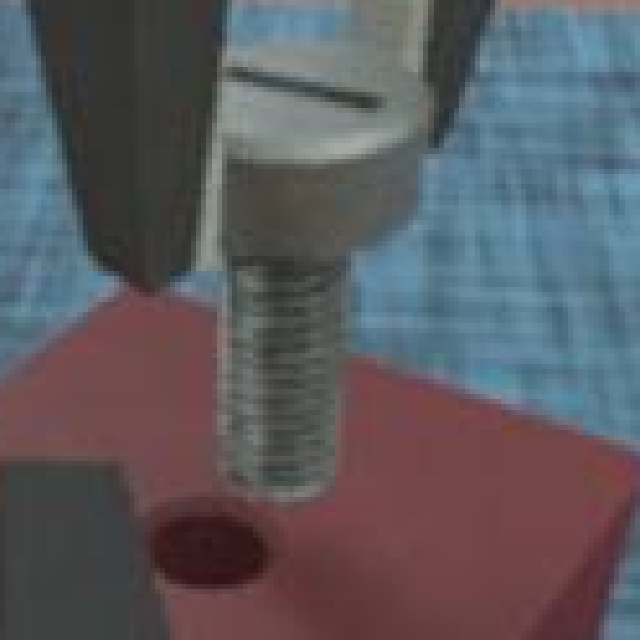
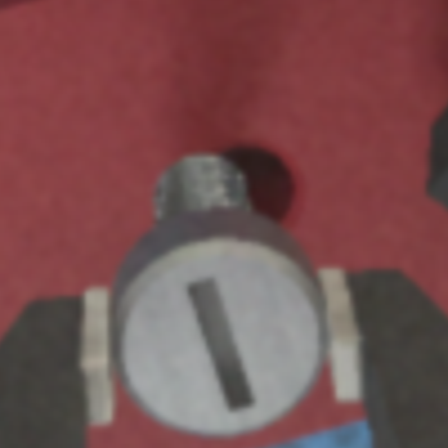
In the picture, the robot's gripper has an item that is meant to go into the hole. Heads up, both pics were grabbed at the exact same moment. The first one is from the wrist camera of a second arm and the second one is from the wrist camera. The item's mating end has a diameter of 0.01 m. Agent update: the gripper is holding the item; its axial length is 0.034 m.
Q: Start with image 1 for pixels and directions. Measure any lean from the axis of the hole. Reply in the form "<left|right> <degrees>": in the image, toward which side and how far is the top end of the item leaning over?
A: left 2

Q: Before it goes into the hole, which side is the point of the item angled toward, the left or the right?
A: It's angled toward the right.

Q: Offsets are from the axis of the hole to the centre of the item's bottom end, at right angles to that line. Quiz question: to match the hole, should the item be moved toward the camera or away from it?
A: Toward it

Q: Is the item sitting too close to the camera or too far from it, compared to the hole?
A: Too far

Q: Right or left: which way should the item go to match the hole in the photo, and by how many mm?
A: Left, 5.4 mm

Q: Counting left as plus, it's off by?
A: -5.4 mm
